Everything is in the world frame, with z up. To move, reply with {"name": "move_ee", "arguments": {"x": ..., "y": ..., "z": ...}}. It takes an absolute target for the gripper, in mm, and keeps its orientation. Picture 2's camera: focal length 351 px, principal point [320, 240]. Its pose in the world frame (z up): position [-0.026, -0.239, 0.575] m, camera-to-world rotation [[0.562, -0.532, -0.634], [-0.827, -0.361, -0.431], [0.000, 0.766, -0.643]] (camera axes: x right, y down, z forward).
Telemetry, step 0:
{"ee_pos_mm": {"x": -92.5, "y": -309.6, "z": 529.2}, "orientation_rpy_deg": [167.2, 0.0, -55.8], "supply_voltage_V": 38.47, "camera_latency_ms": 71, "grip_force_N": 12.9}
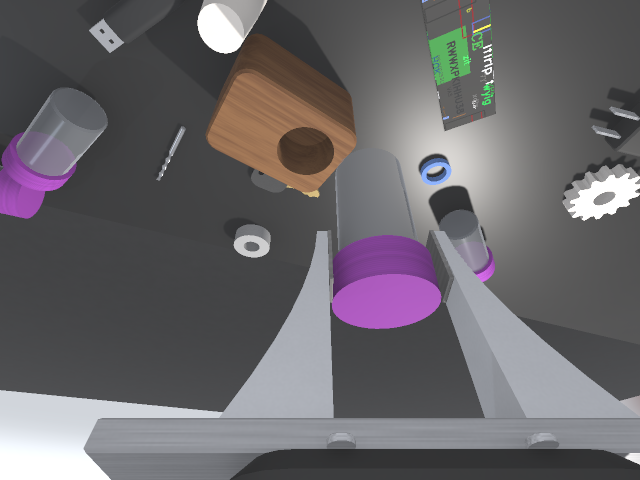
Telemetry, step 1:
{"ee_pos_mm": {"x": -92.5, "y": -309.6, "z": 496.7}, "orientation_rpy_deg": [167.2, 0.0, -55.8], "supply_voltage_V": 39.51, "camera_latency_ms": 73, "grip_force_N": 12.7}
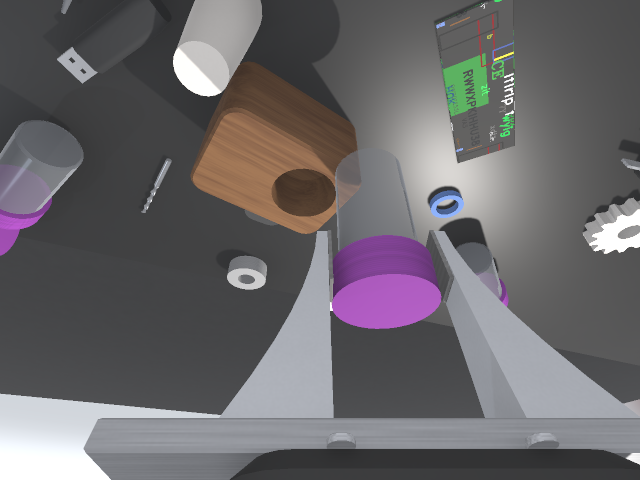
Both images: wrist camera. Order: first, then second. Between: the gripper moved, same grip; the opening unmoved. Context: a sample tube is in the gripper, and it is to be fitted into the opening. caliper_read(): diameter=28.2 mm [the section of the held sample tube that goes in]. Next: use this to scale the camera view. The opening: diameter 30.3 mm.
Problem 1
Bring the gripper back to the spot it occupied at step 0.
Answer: {"name": "move_ee", "arguments": {"x": -92.5, "y": -309.6, "z": 529.2}}

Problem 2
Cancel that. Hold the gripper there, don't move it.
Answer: {"name": "move_ee", "arguments": {"x": -92.5, "y": -309.6, "z": 496.7}}

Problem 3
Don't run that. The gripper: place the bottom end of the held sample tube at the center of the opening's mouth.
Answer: {"name": "move_ee", "arguments": {"x": -121.0, "y": -294.8, "z": 492.8}}

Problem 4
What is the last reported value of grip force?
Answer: 12.7 N
